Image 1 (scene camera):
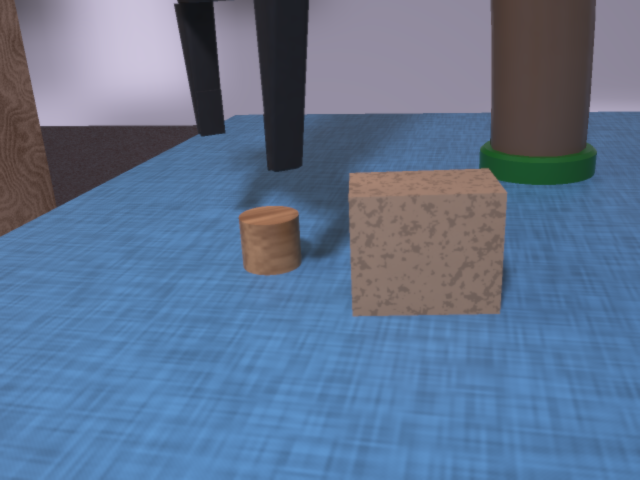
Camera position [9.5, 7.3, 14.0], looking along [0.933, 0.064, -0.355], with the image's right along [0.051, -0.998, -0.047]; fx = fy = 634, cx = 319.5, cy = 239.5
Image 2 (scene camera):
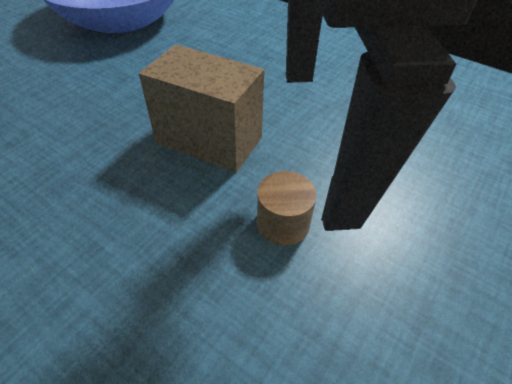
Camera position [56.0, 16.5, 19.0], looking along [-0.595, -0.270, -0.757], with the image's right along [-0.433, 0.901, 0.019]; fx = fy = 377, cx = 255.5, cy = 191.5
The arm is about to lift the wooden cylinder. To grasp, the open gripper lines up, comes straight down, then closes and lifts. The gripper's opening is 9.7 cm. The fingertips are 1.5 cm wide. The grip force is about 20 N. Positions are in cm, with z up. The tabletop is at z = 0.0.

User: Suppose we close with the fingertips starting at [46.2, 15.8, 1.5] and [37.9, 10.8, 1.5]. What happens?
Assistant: It's held firmly, and lifts cleanly.
